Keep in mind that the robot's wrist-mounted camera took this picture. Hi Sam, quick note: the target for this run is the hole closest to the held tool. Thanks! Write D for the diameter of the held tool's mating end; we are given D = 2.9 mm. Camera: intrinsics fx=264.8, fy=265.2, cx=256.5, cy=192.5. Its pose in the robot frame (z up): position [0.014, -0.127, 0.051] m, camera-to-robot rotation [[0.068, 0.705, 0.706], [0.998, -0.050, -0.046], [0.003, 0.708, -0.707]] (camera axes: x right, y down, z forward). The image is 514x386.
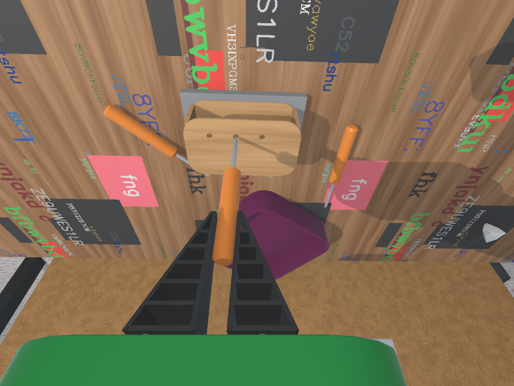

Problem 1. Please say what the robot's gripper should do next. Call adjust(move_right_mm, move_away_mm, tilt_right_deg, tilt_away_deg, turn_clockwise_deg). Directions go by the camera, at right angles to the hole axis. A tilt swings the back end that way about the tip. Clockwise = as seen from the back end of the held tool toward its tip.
adjust(0.0, 0.2, 0, 0, 0)
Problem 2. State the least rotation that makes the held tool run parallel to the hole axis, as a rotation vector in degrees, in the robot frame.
[0, 0, 0]
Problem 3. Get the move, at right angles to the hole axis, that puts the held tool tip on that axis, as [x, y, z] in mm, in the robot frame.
[0.2, 0.0, 0.0]
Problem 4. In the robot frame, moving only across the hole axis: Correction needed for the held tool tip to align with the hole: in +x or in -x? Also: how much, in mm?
0.2 mm +x
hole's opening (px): x=236, y=137
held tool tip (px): x=236, y=137
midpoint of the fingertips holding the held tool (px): x=227, y=216
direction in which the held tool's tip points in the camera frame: [0.00, -0.71, 0.71]
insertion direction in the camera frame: [0.00, -0.71, 0.71]
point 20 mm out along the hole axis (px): x=234, y=153
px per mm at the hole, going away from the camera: 1.1
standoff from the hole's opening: 0.2 mm
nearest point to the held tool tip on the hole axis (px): x=236, y=137
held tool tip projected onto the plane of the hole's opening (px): x=236, y=136
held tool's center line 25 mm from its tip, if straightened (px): x=234, y=157
